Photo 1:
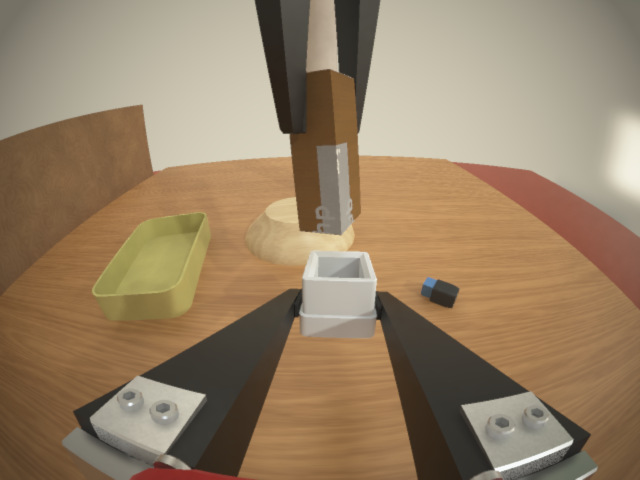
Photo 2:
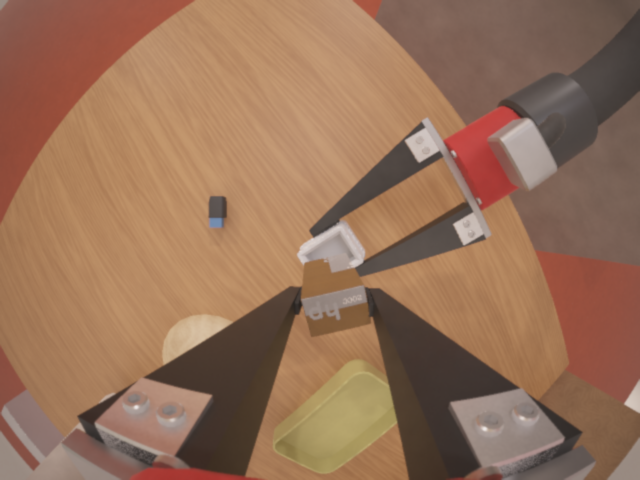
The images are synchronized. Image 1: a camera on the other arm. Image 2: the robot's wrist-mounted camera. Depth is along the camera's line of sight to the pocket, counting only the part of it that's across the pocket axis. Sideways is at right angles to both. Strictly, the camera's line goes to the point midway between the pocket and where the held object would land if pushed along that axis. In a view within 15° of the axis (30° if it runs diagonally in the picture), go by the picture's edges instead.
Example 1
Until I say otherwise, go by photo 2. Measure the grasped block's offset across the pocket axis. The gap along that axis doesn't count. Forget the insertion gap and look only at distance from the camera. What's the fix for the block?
Move it toward the camera.
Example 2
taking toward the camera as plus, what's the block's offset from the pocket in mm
-3.0 mm
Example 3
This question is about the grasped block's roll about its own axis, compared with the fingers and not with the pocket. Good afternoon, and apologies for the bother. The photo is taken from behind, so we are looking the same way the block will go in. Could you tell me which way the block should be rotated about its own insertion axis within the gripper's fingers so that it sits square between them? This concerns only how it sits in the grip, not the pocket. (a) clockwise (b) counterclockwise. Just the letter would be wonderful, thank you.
a
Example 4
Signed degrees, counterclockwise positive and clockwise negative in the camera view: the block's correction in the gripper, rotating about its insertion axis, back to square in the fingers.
-13.2°
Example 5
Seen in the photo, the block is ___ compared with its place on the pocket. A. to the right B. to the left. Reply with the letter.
A
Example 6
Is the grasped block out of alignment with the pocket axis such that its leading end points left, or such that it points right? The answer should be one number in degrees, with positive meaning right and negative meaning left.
-8.9
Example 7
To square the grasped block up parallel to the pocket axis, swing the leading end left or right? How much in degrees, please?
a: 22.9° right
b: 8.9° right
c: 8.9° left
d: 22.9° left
b
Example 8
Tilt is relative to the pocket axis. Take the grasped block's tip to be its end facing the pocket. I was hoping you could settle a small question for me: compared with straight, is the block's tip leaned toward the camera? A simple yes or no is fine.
No
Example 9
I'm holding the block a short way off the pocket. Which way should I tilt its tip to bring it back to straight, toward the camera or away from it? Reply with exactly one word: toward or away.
toward
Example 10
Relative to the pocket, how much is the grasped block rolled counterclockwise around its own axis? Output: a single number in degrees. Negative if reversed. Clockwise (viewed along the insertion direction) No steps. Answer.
-21.0
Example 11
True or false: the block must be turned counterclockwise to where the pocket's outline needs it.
True
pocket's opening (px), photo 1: x=339, y=263
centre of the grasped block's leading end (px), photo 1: x=332, y=222
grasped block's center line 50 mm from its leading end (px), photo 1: x=323, y=105
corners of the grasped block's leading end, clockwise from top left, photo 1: x=299, y=231, x=325, y=211, x=360, y=213, x=341, y=235
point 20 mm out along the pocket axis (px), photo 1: x=340, y=220
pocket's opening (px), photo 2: x=329, y=258
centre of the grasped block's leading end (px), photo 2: x=328, y=271
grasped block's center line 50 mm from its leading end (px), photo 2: x=334, y=301
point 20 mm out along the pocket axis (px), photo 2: x=326, y=266
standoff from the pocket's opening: 18.8 mm
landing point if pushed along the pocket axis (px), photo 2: x=331, y=263
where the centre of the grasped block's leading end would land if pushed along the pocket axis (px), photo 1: x=331, y=262
